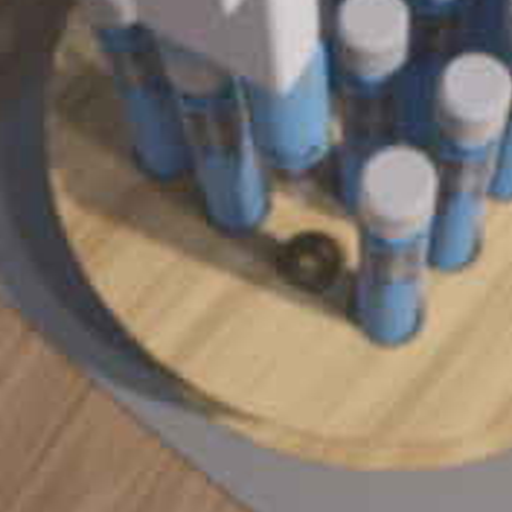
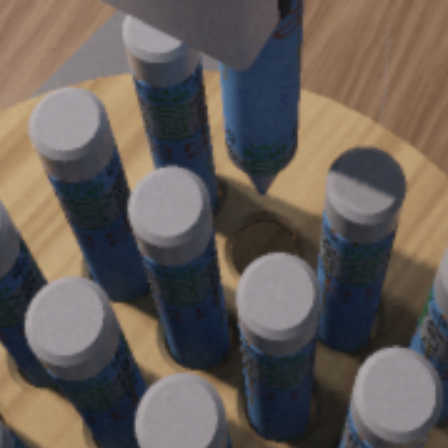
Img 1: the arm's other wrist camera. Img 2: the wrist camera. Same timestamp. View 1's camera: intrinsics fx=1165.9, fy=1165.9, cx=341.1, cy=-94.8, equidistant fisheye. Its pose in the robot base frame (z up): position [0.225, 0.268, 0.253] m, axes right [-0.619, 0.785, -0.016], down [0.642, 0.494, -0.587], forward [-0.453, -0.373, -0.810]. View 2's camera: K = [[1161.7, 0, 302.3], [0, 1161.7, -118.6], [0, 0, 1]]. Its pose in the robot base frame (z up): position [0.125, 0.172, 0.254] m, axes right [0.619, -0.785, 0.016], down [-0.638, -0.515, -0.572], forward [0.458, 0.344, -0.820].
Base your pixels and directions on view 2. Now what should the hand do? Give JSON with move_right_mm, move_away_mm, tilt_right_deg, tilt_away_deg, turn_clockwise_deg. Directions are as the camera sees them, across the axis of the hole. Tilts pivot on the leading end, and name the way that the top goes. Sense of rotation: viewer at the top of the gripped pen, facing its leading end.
{"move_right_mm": -0.1, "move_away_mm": -0.1, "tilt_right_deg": 0, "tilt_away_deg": 0, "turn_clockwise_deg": 0}
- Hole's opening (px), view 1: (309, 255)
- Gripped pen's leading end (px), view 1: (302, 199)
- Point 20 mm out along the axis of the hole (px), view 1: (305, 219)
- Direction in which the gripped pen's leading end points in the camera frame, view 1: [0.02, 0.58, 0.81]
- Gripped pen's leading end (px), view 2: (262, 192)
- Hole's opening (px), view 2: (264, 250)
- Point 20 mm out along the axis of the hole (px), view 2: (262, 213)
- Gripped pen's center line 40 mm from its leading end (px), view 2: (260, 85)
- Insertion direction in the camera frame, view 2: [-0.02, 0.57, 0.82]
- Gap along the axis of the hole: 29.7 mm
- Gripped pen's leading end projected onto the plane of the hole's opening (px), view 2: (264, 249)
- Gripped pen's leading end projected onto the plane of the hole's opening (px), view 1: (309, 256)
